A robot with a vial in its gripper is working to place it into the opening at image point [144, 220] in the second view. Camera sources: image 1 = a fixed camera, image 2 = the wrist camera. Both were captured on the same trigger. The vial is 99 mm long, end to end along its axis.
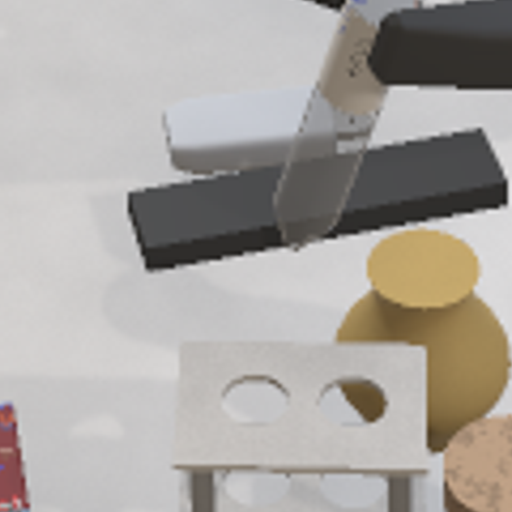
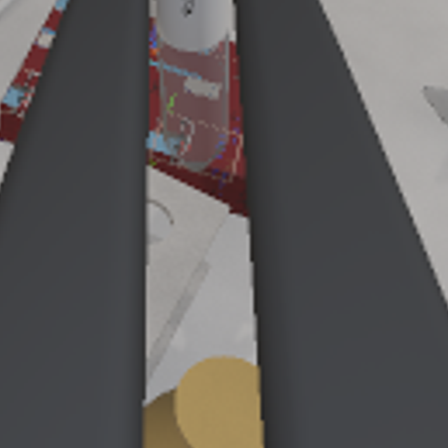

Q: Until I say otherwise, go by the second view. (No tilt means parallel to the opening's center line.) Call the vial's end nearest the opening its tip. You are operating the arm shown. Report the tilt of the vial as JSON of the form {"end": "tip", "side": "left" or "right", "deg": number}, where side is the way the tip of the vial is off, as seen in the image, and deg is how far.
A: {"end": "tip", "side": "right", "deg": 10}
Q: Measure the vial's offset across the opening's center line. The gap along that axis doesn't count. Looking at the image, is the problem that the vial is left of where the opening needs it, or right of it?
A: It's right of it.
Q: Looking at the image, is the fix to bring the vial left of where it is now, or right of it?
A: The fix is to bring it left.
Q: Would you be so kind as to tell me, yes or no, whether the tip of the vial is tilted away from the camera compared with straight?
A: Yes
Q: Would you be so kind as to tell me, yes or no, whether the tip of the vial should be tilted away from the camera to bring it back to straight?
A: No
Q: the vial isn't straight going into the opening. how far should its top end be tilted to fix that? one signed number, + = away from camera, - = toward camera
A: +12°
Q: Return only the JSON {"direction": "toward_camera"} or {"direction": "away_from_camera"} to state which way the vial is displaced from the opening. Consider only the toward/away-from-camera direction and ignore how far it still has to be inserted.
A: {"direction": "toward_camera"}
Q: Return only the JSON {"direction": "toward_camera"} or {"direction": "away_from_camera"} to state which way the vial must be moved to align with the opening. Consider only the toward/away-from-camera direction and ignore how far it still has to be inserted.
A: {"direction": "away_from_camera"}
